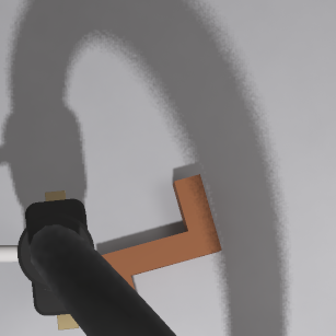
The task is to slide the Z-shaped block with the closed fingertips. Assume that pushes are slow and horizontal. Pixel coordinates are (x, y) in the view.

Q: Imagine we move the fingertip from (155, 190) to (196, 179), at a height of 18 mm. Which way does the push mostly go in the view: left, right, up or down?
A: right

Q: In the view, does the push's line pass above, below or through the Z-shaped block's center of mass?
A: Above it

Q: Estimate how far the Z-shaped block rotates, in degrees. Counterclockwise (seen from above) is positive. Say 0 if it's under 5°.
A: -17
